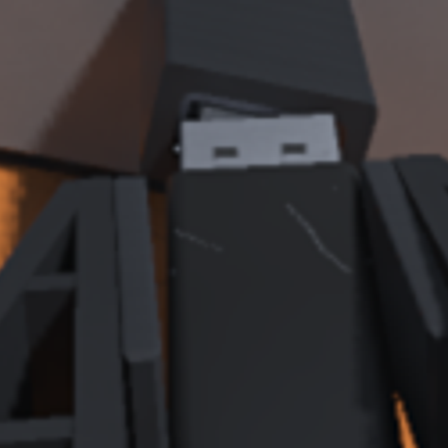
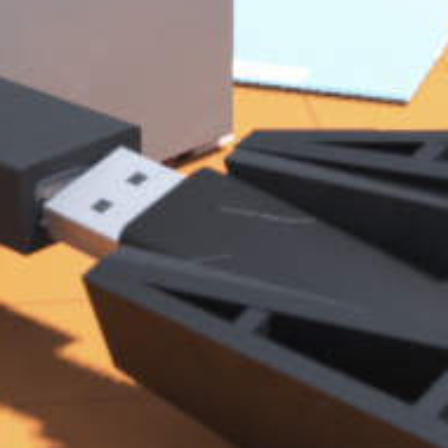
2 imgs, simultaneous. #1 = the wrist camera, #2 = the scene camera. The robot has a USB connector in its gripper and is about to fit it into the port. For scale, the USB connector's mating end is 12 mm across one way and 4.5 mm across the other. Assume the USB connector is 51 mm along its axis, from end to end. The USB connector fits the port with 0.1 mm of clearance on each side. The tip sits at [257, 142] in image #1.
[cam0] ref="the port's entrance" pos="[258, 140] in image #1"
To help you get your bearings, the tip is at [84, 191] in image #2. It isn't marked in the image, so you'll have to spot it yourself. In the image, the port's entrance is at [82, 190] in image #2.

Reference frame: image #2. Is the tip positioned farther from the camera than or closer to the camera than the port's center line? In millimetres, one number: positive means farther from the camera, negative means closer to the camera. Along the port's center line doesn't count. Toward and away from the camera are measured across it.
-0.1
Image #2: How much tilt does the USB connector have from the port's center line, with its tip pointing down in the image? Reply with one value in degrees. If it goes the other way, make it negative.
-3
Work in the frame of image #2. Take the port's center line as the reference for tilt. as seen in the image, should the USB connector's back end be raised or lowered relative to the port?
it should be raised.
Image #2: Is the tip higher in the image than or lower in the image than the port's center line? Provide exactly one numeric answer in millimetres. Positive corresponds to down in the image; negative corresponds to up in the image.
0.1
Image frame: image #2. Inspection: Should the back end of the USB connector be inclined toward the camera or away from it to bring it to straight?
The back end should be inclined 3° toward the camera.
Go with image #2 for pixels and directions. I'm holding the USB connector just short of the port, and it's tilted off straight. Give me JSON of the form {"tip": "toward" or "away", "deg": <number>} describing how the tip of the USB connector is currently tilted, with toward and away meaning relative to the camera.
{"tip": "toward", "deg": 3}
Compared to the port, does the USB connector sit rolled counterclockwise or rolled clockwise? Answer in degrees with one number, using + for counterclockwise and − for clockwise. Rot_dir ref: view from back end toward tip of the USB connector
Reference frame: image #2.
16
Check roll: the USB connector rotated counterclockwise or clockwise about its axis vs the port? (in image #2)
Counterclockwise
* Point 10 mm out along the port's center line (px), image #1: [265, 193]
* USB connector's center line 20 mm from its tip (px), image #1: [268, 272]
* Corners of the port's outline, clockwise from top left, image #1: [190, 98], [340, 129], [325, 181], [177, 152]
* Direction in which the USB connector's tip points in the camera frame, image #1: [-0.05, -0.48, 0.87]
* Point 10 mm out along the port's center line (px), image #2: [150, 216]
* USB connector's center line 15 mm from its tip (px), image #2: [188, 240]
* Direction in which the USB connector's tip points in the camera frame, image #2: [-0.77, -0.32, 0.55]
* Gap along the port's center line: 0.4 mm
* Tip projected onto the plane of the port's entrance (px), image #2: [82, 190]
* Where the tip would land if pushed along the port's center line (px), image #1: [257, 140]
